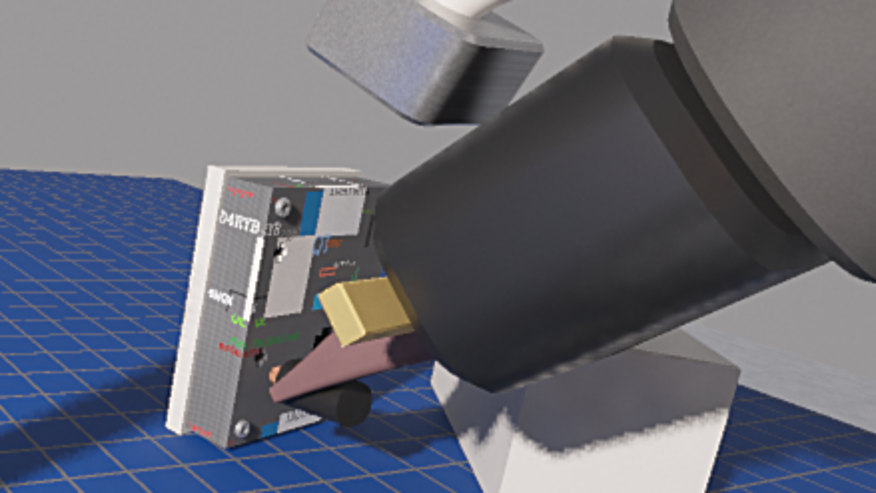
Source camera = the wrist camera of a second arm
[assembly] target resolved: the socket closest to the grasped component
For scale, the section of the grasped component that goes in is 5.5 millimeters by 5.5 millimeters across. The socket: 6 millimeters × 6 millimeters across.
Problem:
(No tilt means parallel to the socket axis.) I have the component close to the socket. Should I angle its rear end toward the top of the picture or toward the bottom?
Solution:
Bottom
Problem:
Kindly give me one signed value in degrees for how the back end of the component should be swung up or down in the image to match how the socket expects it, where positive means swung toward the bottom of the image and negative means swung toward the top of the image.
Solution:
+1.9°
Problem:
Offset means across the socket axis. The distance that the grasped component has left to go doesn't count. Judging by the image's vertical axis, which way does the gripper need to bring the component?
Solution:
Up
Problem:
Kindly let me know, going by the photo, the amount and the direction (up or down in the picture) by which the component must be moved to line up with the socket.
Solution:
Up, 3.0 mm
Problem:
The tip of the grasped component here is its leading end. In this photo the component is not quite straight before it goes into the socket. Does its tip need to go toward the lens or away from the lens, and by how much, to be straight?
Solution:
Toward the lens, 12.8°
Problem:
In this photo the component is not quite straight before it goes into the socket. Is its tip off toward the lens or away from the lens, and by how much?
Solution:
Away from the lens, 12.8°
